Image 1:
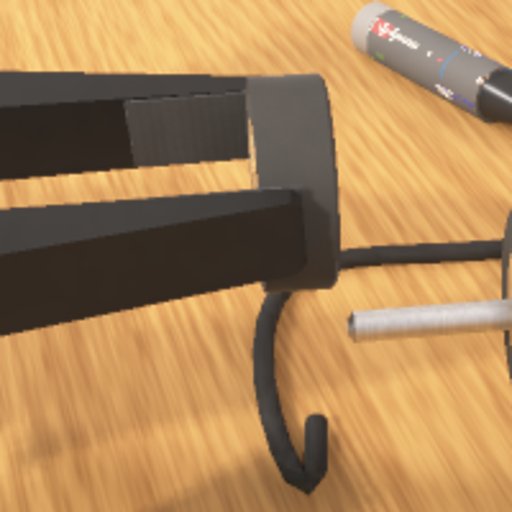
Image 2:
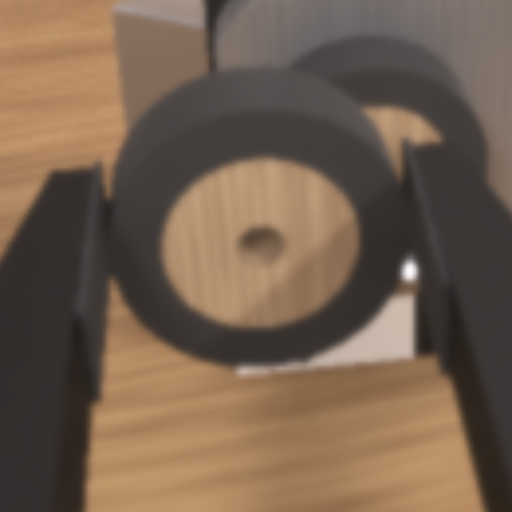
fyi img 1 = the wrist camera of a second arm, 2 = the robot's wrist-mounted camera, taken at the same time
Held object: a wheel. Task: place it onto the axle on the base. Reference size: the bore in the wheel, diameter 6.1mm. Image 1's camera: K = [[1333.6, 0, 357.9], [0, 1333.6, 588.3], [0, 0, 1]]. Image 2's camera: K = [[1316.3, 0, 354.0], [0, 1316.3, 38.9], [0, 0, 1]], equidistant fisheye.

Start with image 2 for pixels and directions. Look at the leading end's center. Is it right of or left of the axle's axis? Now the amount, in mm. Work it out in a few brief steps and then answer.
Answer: Leading end at x=252, y=193, axle at x=404, y=286
Gap along the axis ≈ 1.0 mm
Pushed straight on, it lands at x=251, y=190
Its miss has a component of 131.9 px left
Scale that way ≈ 7.37 px/mm
Offset = 131.9 / 7.37 = 17.9 mm
So: 17.9 mm left

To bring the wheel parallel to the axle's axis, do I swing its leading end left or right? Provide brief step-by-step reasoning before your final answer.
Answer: Leading end at x=252, y=193
10 mm back along its center line: x=258, y=232
If it were straight, that would be at x=256, y=235
The difference has a component of 2.8 px right
At about 8.0 px/mm, that's 2.8 / 8.0 = 0.4 mm
Its back end leans asin(0.4 / 10) = 2° that way, so its leading end points left
So: Right

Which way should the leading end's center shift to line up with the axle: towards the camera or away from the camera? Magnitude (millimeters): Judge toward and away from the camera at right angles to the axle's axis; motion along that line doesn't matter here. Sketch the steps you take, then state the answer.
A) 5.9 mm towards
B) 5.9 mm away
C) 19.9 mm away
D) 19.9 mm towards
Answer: Image 2: leading end at x=252, y=193, axle at x=404, y=286
Image 1: leading end at x=328, y=183, axle at x=347, y=327
Let g be the gap along the axis, d the offset away from image 2's camera, and s the offset to the right in image 2
s ≈ -17.9 mm
In image 2 it looks -16.7 mm out along the axis: 0.59 g + 0.8 d + 0.07 s = -16.7
In image 1 it looks 1.3 mm out along the axis: 1.0 g + 0.02 d - 0.05 s = 1.3
Solving: g = 0.8 mm, d = -19.9 mm
So: C
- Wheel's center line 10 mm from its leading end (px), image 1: x=273, y=186
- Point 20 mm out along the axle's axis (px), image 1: x=236, y=336
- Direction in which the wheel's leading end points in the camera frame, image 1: [0.99, -0.09, 0.09]
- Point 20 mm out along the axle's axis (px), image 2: x=428, y=375
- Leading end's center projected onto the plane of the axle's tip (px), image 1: x=333, y=182

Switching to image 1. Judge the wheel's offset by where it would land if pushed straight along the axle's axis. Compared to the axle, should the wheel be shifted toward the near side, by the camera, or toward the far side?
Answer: Toward the near side, 8.5 mm.

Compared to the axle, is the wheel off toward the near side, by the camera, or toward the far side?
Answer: Toward the far side, 8.5 mm.
